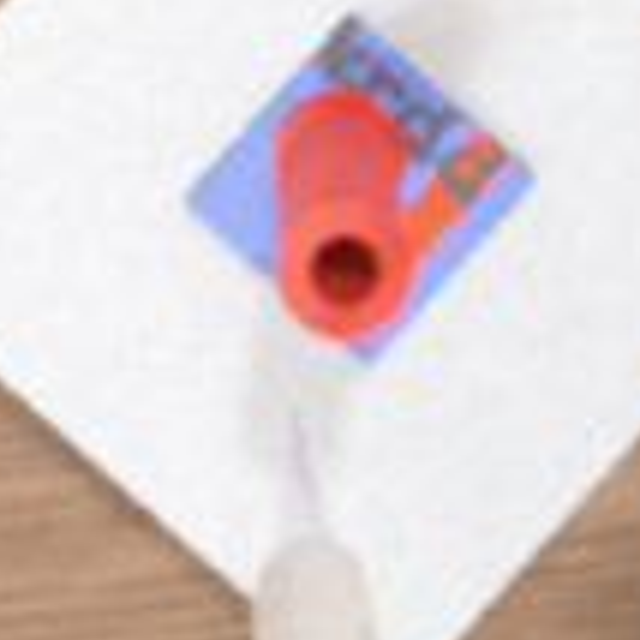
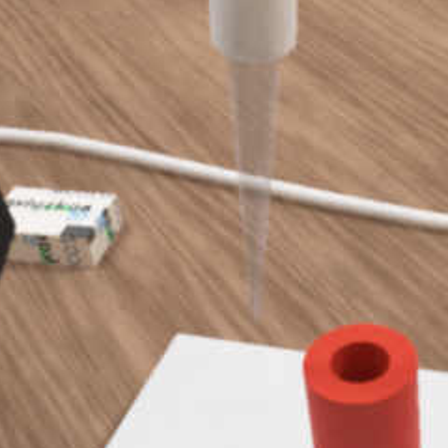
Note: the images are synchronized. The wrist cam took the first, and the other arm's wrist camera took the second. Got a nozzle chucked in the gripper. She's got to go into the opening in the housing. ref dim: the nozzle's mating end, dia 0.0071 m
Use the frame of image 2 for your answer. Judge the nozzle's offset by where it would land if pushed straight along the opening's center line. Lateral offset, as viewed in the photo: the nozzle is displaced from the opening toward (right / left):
Left
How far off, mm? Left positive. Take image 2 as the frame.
15.6 mm
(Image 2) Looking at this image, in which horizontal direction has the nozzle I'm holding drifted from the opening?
To the left.
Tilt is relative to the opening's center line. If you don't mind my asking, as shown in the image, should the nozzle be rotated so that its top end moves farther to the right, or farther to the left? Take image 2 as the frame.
Its top end should move 7° farther to the left.
